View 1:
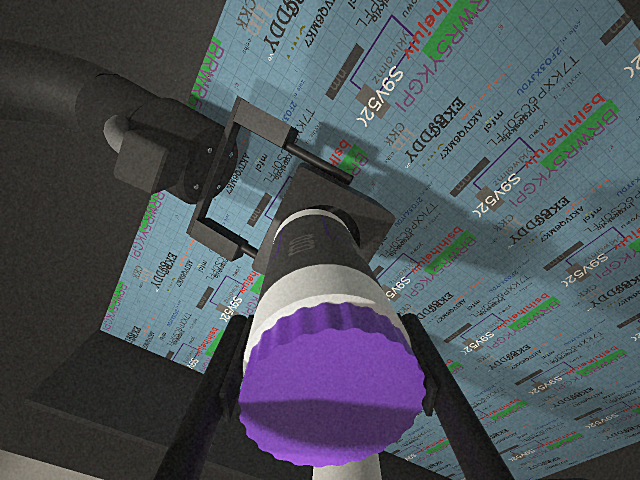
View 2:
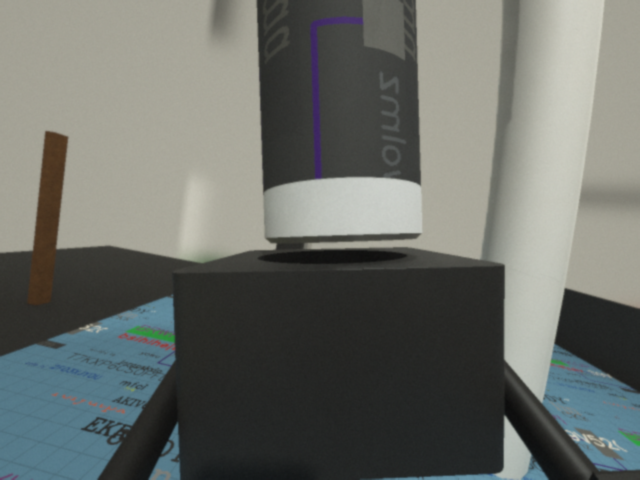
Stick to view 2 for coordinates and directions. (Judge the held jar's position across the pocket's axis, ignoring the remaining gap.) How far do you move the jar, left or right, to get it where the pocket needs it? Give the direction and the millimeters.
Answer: 4.2 mm left

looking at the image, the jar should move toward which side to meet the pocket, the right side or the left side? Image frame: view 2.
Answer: the left side

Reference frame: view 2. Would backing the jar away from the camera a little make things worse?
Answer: No

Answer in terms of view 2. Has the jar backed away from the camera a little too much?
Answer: No
